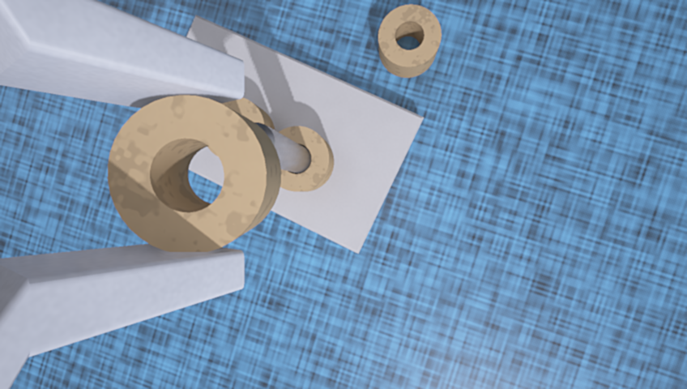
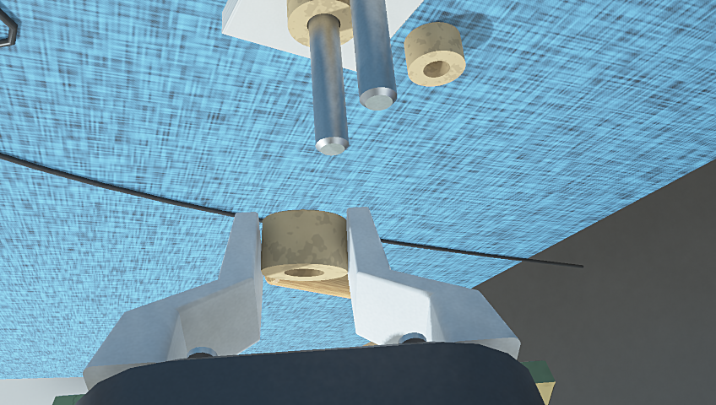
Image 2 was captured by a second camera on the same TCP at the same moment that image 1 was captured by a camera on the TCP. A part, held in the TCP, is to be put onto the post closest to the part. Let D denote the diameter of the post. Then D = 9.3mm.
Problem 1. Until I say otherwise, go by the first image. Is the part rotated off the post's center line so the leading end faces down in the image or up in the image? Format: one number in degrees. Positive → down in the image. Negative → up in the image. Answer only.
-2
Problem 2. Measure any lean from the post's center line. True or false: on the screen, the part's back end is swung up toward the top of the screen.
False
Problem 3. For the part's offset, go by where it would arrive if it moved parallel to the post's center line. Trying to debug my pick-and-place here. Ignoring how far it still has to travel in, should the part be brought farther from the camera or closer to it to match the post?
Farther
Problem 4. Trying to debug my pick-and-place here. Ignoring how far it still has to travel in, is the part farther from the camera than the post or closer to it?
Closer
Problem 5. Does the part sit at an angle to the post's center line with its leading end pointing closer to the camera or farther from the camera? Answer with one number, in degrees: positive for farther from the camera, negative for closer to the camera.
7
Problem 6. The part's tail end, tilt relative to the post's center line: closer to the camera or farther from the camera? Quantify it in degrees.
7° closer
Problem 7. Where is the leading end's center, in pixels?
(217, 174)
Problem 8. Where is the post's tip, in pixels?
(253, 141)
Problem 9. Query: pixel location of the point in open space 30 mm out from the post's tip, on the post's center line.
(186, 115)
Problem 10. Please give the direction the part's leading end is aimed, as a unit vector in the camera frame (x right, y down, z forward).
[0.00, -0.06, 1.00]
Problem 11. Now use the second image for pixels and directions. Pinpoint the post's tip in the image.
(332, 149)
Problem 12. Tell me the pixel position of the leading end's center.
(305, 221)
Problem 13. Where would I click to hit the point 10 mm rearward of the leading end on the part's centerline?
(304, 259)
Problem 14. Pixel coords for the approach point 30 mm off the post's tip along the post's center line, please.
(339, 252)
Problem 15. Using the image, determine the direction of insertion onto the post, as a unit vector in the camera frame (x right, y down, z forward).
[-0.08, -0.91, 0.40]
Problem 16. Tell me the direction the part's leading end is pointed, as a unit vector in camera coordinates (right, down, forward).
[-0.01, -0.95, 0.31]
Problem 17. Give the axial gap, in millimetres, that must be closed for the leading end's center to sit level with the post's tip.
20.8 mm
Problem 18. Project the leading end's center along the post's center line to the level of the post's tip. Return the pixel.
(301, 152)
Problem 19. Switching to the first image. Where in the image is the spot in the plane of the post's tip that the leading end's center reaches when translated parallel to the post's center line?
(256, 179)
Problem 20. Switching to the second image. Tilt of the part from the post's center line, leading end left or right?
right
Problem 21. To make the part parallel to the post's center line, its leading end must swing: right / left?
left
